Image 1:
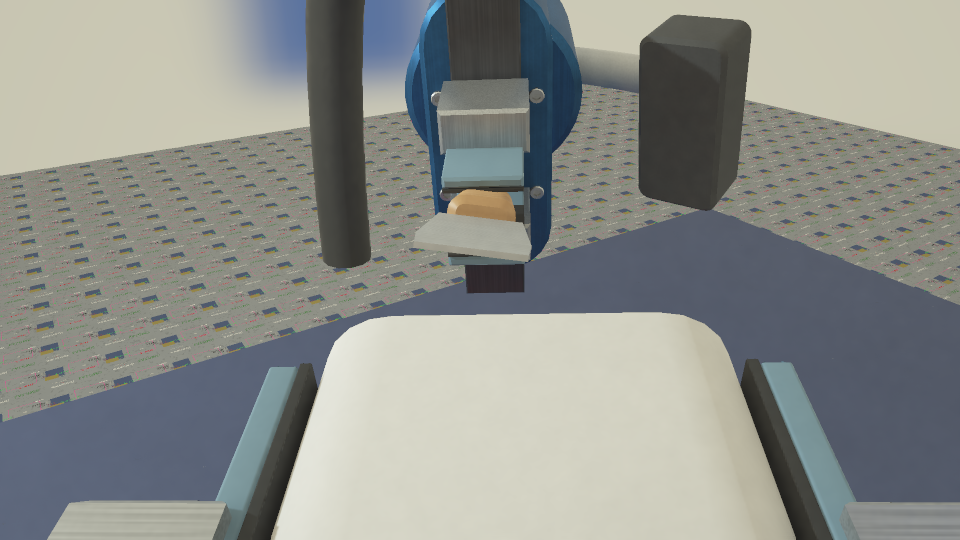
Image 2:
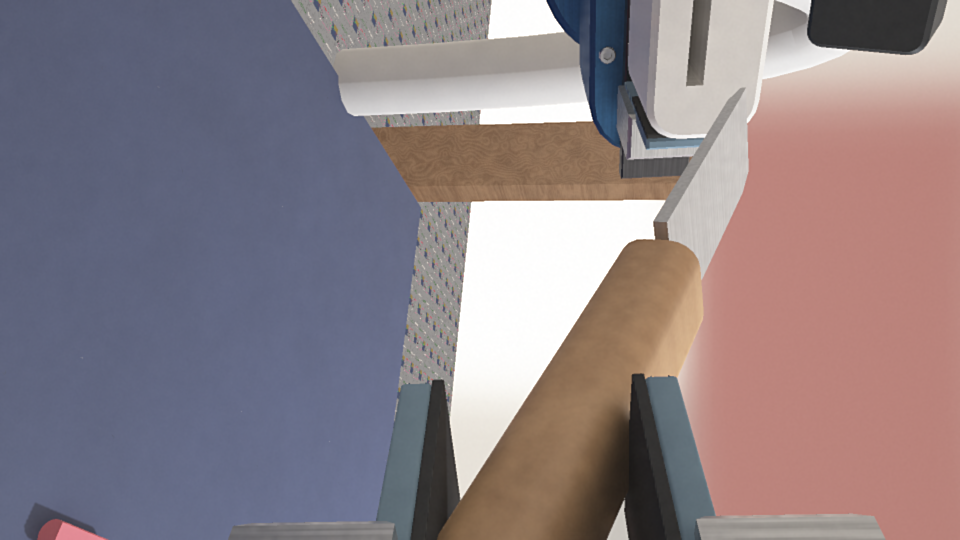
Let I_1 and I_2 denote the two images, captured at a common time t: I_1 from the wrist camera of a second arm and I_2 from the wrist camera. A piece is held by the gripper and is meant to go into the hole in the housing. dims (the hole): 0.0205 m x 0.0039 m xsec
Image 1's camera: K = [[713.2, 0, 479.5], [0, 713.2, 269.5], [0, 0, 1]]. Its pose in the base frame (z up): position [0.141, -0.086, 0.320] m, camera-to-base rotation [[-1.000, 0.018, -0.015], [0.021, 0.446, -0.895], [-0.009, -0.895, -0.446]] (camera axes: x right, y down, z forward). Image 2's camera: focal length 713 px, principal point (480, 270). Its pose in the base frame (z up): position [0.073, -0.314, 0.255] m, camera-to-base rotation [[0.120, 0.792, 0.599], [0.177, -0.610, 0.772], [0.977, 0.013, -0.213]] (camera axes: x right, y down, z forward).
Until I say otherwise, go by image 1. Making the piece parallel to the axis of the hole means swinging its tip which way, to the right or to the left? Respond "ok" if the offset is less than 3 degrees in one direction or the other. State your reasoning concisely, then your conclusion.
Tip at (470, 251)
50 mm back along its center line: (480, 222)
If it were straight, that would be at (483, 117)
The difference has a component of 1.7 px to the left
At about 4.72 px/mm, that's 1.7 / 4.72 = 0.4 mm
Its back end leans asin(0.4 / 50) = 0° that way
Final answer: ok
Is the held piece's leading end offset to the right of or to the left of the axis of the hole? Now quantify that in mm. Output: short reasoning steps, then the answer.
Tip at (470, 251), hole at (539, 409)
Gap along the axis ≈ 28.5 mm
Pushed straight in, it lands at (458, 387)
Its miss has a component of 81.5 px to the left
Scale that way ≈ 8.58 px/mm
Offset = 81.5 / 8.58 = 9.5 mm
Final answer: left, 9.5 mm
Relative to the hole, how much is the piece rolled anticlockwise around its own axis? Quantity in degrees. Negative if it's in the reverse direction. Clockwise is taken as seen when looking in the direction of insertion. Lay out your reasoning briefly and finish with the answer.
Across its tip, its midline runs from (413, 244) to (528, 258)
Matched to the hole, that would run from (413, 253) to (528, 249)
So it's rolled about 9° anticlockwise
Final answer: 9
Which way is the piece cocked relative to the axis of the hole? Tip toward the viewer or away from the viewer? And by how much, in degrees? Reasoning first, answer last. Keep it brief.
Tip at (470, 251)
50 mm back along its center line: (480, 222)
If it were straight, that would be at (483, 117)
The difference has a component of 94.2 px away from the viewer
At about 4.24 px/mm, that's 94.2 / 4.24 = 22.2 mm
Its back end leans asin(22.2 / 50) = 26° that way, so its tip points toward the viewer
Final answer: toward, 26 degrees
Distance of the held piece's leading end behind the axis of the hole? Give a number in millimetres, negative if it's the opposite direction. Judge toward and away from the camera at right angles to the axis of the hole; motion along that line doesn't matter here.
-3.0
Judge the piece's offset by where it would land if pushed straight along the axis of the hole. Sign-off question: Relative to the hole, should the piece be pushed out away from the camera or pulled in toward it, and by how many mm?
Out away from the camera, 3.0 mm
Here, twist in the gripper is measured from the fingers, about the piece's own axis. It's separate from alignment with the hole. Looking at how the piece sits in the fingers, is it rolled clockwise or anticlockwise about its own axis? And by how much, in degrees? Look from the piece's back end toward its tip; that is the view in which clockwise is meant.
anticlockwise, 9 degrees
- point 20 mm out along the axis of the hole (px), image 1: (535, 304)
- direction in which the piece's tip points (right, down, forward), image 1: [-0.03, 0.15, -0.99]
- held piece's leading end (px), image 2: (744, 130)
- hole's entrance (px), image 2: (698, 40)
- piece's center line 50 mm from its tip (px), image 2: (670, 270)
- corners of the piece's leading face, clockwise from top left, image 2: (740, 87), (746, 87), (748, 170), (743, 170)
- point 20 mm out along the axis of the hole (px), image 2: (720, 69)
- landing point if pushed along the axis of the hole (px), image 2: (710, 81)
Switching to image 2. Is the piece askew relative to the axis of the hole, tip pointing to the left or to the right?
right
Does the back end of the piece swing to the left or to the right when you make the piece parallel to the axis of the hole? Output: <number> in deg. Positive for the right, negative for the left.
26
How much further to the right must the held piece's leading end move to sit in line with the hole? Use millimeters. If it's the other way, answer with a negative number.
-4.2
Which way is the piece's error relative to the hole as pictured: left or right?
Right
